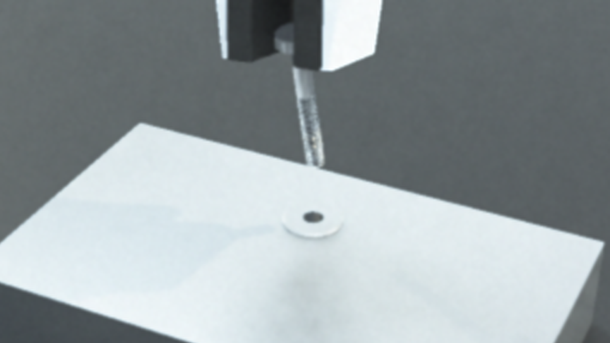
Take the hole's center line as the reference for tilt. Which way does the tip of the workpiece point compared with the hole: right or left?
Right
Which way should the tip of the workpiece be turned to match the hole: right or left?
Left
